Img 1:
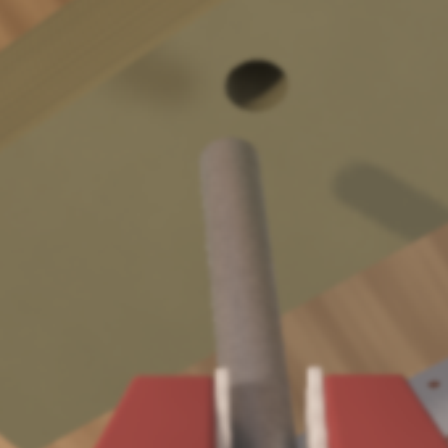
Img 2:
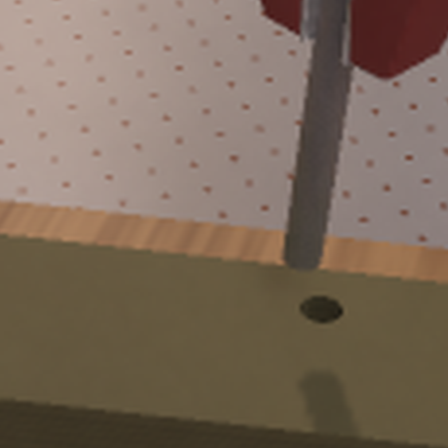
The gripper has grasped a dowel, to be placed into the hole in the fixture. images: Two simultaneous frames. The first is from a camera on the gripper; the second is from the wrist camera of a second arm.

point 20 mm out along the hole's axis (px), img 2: (334,196)
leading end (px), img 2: (301,258)
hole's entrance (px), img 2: (321,309)
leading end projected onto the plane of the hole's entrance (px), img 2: (297,307)
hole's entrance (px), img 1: (256,86)
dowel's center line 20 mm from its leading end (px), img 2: (319,142)
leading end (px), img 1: (229,161)
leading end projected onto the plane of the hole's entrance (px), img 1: (227,105)
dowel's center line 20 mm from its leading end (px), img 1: (245,304)
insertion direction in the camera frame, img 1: [0.00, -0.72, 0.70]
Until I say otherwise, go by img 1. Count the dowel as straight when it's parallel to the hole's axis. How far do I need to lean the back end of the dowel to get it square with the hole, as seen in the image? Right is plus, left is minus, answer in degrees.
-3°
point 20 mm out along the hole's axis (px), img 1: (262,218)
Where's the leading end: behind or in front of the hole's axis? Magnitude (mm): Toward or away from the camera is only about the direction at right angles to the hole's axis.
2.1 mm behind
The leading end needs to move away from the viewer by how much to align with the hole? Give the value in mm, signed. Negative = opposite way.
-2.1
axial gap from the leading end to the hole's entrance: 8.9 mm
